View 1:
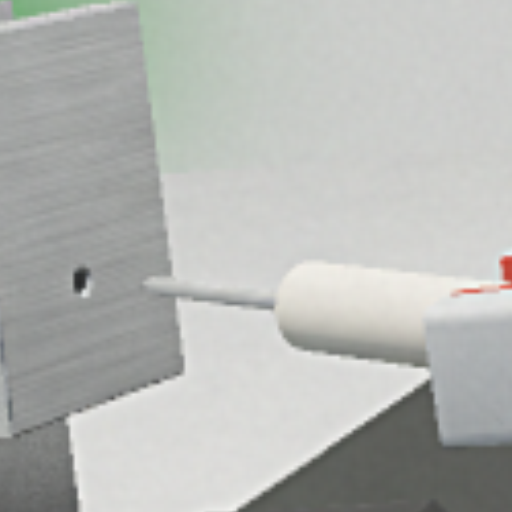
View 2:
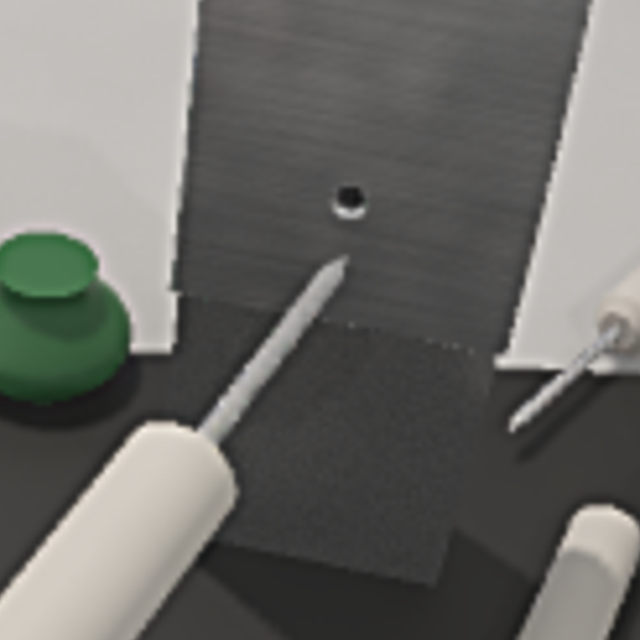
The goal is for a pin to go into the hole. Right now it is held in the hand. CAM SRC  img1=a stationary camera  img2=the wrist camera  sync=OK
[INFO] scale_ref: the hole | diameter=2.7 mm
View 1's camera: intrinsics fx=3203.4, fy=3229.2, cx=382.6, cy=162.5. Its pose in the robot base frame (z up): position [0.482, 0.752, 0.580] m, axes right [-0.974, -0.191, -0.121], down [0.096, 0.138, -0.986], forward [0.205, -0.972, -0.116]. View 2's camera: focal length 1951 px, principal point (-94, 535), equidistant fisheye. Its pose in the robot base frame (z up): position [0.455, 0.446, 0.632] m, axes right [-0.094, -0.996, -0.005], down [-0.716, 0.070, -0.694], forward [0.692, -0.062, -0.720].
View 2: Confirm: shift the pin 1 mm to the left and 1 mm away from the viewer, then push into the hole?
Not yet. That move goes the wrong way. Tilt the pin's tail end 17° to the right and 2° toward the viewer, pivoting on its leading end. Shift the pin 1 mm to the left and 1 mm toward the viewer. Then guide it straight in.
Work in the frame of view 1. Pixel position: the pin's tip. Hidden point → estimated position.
(139, 284)
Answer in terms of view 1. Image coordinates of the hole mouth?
(82, 281)
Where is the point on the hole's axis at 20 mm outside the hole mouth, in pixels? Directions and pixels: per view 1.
(218, 278)
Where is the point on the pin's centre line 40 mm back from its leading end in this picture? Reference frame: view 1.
(356, 312)
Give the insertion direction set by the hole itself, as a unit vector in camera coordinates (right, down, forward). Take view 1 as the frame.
[-0.84, 0.04, 0.55]
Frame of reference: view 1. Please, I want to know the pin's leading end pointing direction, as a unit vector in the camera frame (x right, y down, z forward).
[-0.64, -0.05, 0.77]
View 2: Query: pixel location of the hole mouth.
(349, 201)
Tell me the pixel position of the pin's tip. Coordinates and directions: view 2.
(344, 257)
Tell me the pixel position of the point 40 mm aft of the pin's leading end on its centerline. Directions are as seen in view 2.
(133, 534)
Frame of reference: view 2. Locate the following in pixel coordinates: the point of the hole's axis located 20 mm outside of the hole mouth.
(324, 333)
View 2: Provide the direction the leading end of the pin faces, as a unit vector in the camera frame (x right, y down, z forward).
[0.55, -0.63, 0.55]
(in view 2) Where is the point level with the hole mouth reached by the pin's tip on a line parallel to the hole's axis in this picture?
(354, 207)
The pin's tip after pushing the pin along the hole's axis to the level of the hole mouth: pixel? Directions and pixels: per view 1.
(85, 285)
